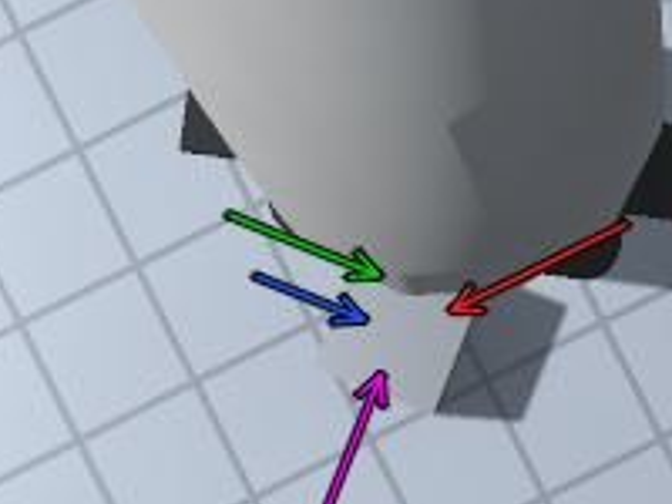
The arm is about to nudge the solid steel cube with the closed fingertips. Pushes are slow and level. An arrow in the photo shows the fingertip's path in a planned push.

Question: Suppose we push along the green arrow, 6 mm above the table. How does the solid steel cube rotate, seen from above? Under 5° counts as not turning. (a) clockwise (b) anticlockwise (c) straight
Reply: a
